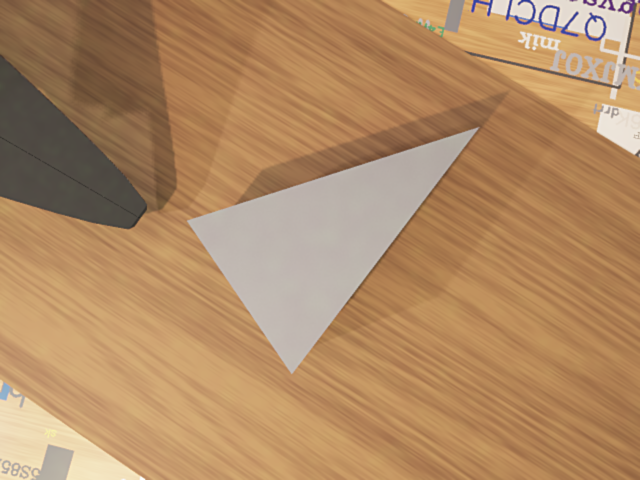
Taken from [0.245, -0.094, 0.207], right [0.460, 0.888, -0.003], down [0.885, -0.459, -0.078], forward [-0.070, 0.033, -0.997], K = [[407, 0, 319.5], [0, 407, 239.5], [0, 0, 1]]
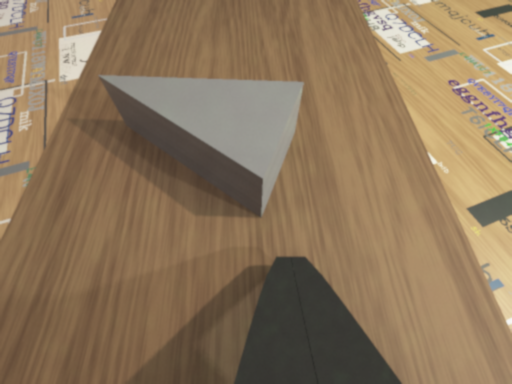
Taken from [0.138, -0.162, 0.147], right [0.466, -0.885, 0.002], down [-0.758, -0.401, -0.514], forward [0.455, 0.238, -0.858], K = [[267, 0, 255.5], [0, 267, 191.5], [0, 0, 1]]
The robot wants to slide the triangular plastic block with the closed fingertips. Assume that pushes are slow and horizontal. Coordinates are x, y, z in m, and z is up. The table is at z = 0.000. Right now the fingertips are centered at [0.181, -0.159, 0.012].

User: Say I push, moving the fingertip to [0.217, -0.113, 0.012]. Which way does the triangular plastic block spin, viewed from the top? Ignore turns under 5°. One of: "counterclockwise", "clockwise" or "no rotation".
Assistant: no rotation

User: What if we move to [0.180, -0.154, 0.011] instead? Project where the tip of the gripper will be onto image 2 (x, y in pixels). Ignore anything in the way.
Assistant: [278, 260]

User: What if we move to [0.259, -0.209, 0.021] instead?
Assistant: [427, 177]

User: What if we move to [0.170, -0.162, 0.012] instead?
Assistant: [285, 286]
